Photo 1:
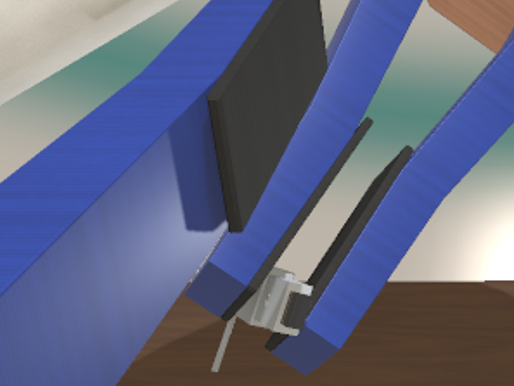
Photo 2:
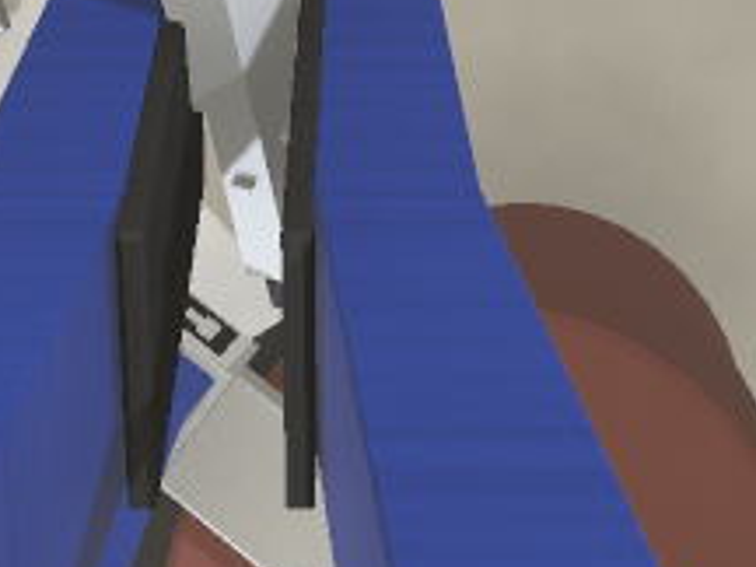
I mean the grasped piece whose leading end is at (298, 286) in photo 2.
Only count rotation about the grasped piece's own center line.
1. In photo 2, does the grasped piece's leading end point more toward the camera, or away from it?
Away
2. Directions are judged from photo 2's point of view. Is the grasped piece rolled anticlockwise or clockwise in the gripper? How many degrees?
Clockwise, 19°
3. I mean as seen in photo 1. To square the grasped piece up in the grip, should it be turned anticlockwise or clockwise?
Clockwise
